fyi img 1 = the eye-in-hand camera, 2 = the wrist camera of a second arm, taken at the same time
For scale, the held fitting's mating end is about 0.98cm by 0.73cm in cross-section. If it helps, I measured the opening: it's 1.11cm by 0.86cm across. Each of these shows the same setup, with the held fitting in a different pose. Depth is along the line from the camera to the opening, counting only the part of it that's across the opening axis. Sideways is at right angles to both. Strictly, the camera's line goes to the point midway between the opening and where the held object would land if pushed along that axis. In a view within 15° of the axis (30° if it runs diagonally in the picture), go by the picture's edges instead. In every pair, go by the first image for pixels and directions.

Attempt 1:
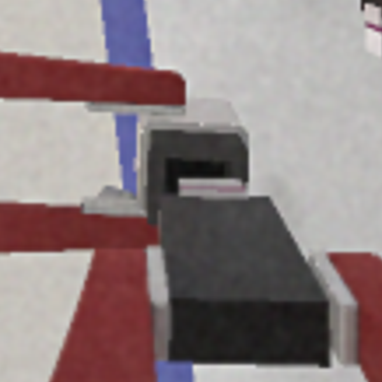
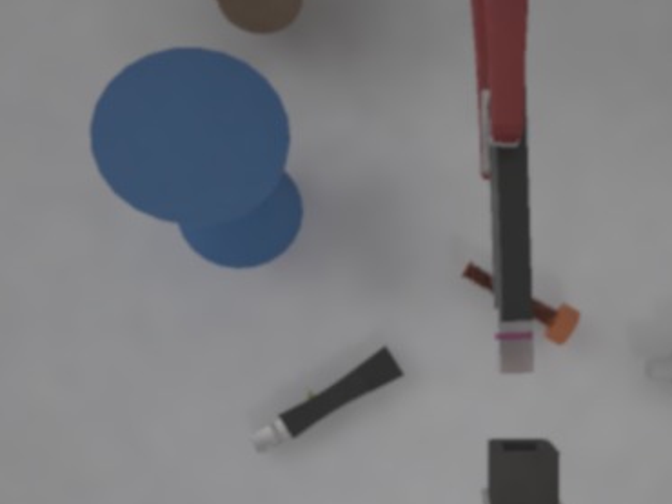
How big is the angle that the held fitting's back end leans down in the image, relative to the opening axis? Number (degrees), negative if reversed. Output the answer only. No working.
-2
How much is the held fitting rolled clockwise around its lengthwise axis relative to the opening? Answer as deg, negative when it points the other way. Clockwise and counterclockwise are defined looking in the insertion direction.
-2
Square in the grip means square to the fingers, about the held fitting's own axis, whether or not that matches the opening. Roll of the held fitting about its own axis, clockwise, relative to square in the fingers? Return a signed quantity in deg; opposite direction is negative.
0
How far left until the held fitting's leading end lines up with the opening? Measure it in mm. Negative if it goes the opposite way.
0.6
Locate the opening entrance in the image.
[198, 186]

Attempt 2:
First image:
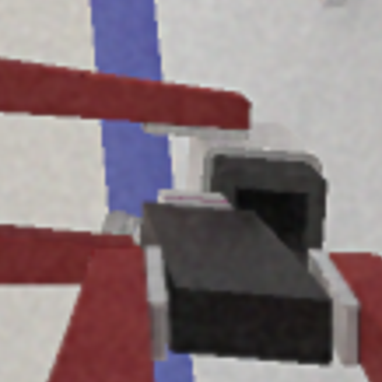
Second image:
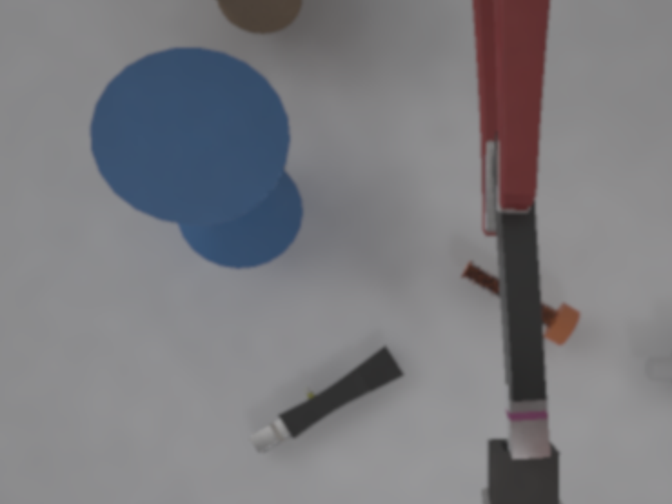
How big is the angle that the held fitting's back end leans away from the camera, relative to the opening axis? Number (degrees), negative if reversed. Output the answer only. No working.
-2
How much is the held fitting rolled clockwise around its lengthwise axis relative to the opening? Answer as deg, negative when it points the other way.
0
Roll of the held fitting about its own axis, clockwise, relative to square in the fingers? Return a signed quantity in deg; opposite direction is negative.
4
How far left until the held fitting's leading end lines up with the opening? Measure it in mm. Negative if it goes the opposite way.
-11.6
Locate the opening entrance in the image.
[270, 219]
